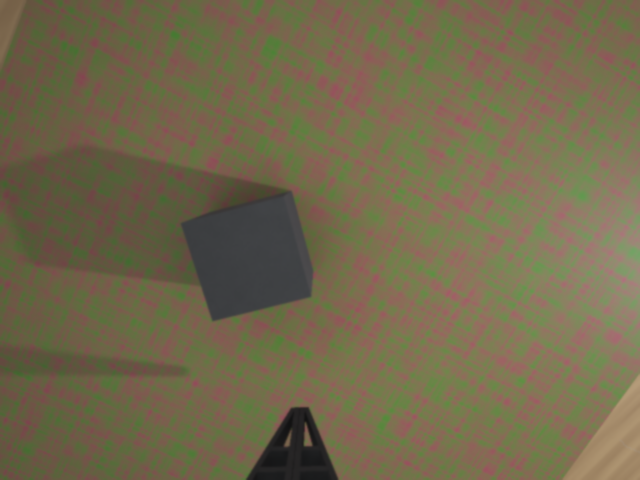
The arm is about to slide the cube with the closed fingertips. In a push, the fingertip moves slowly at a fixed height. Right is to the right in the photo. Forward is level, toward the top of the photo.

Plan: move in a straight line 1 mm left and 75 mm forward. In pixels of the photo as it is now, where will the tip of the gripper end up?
(296, 240)

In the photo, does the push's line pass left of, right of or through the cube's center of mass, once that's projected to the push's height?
Right of it

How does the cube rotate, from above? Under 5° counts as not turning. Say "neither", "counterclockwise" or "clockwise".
counterclockwise
